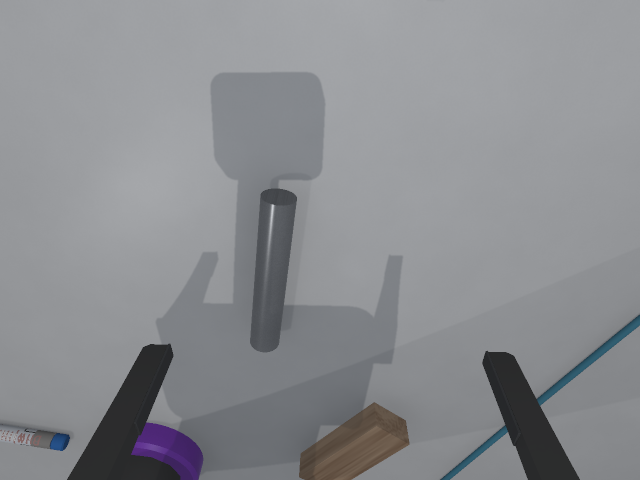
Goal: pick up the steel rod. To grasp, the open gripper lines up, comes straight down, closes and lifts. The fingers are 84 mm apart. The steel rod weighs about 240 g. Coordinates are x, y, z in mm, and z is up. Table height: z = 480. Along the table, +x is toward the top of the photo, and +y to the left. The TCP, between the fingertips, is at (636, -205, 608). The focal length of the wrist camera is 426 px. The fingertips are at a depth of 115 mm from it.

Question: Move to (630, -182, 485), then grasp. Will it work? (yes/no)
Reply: no

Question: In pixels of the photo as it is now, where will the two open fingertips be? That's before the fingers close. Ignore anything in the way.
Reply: (205, 179) and (366, 181)

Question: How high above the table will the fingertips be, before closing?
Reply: 5 mm
